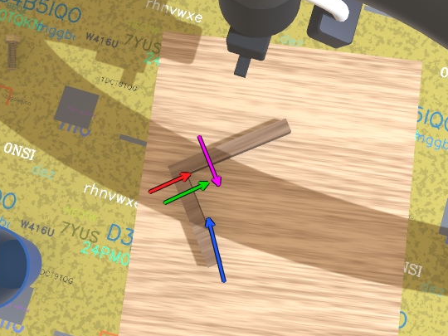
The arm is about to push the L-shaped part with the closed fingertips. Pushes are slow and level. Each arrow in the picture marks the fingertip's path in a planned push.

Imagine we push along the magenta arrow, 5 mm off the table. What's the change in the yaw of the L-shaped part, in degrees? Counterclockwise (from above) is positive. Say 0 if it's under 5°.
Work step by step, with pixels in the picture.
The push goes from (199, 136) to (218, 184).
In the picture, it goes mostly down.
The center of mass is at (216, 179).
The push's line passes through the center of mass.
Pushing down, through the center of mass, slides it with almost no turn.
Answer: 0
